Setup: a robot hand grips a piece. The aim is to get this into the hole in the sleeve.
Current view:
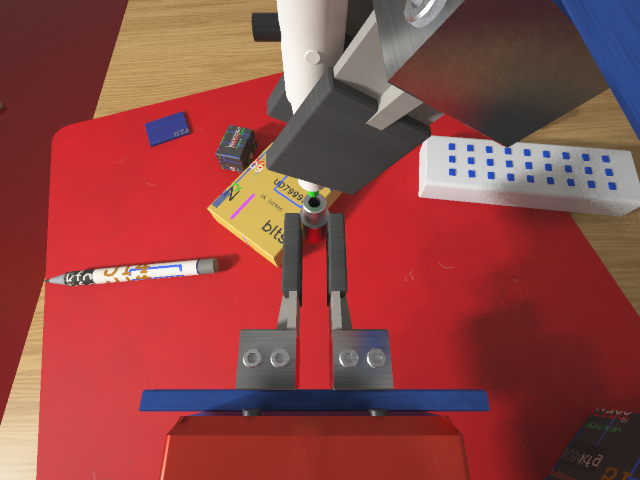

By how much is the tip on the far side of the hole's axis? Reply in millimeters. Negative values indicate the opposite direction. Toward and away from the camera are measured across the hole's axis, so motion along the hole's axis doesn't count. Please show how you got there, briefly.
Tip at x=313, y=192, hole at x=314, y=202
Gap along the axis ≈ 4.6 mm
Pushed straight in, it lands at x=313, y=199
Its miss has a component of 2.8 px away from the camera
Scale that way ≈ 2.47 px/mm
Offset = 2.8 / 2.47 = 1.1 mm
Answer: 1.1

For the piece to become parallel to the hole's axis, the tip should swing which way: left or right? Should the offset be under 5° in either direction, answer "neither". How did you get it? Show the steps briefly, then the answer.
Tip at x=313, y=192
50 mm back along its center line: x=312, y=61
If it were straight, that would be at x=312, y=61
The difference has a component of 0.0 px right
At about 5.0 px/mm, that's 0.0 / 5.0 = 0.0 mm
Its rear end leans asin(0.0 / 50) = 0° that way
Answer: neither
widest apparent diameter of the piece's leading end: 11 px
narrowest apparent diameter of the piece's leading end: 10 px
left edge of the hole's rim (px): x=308, y=202
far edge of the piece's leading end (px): x=313, y=187
